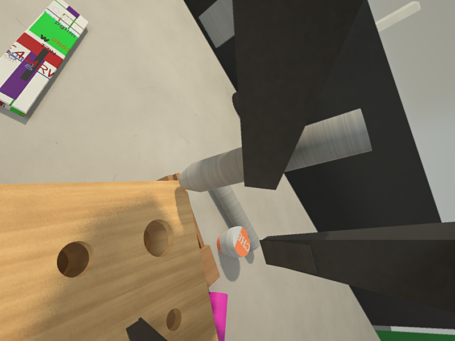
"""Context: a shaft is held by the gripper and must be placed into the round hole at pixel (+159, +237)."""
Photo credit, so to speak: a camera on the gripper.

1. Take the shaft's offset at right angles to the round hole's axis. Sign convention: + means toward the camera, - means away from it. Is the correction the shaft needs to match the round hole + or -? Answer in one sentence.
The correction is +.
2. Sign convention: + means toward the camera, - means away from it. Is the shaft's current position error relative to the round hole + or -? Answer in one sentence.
The error is -.
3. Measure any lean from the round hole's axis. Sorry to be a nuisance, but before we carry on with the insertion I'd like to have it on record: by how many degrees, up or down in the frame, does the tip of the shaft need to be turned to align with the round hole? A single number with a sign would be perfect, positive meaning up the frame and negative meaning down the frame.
-4.0°
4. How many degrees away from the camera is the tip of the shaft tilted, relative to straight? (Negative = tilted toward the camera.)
-4.7°
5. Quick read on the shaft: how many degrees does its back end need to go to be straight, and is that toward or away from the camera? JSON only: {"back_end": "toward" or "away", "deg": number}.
{"back_end": "toward", "deg": 4.7}
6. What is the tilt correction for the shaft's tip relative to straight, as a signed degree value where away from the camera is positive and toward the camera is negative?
+4.7°
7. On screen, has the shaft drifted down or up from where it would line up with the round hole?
Up
